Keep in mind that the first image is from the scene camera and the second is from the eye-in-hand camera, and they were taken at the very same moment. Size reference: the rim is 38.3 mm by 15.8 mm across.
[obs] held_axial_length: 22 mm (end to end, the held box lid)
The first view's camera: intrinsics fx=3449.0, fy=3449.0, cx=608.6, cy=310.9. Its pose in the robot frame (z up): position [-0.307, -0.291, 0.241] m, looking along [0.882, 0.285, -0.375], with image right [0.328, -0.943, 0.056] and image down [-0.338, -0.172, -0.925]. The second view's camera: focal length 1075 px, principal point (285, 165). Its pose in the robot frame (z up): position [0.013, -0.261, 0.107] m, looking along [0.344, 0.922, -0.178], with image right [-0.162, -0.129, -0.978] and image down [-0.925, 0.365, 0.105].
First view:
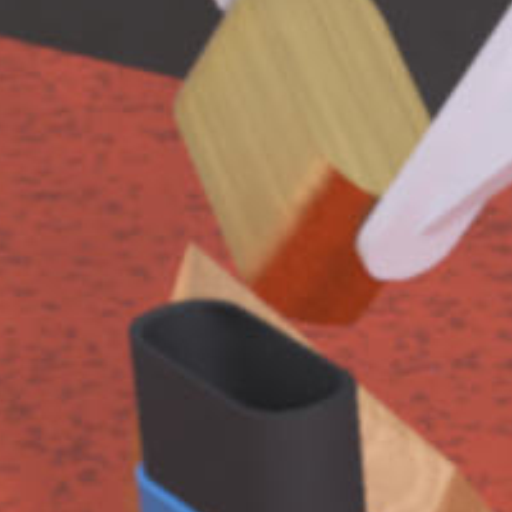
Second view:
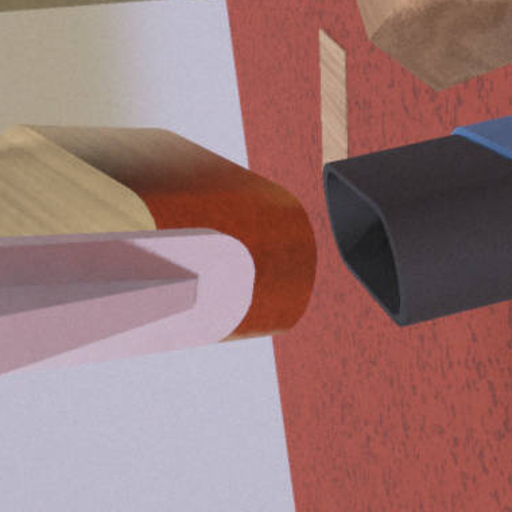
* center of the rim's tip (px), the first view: (240, 356)
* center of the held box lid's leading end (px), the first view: (270, 202)
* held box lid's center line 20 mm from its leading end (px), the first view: (344, 88)
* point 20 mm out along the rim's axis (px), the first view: (226, 209)
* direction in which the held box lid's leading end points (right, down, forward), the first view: [-0.50, 0.66, 0.56]
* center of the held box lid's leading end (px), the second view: (212, 225)
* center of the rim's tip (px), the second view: (359, 238)
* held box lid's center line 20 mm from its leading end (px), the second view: (75, 231)
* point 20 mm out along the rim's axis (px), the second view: (212, 273)
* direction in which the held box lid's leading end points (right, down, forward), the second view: [0.75, 0.00, 0.66]
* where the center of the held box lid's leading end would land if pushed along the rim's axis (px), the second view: (351, 193)
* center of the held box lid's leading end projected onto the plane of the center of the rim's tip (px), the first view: (281, 340)

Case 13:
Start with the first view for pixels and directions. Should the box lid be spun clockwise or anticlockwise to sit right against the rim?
anticlockwise

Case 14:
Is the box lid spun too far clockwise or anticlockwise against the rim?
clockwise

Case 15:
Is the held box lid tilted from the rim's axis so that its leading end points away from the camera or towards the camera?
away

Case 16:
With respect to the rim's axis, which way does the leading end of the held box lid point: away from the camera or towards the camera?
away

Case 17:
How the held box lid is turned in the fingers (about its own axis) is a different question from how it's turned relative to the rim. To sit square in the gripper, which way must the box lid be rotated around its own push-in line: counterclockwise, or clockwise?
It must be rotated counterclockwise, by 7 degrees.

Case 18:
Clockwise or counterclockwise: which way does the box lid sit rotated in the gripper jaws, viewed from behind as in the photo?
Clockwise

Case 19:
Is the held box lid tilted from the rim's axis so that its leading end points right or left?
left

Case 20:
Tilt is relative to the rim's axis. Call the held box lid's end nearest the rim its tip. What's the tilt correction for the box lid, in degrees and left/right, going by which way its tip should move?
30° right

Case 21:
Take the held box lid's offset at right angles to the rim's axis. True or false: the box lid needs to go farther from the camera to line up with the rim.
False

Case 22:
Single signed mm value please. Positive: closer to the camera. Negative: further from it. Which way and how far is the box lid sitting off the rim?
-3.4
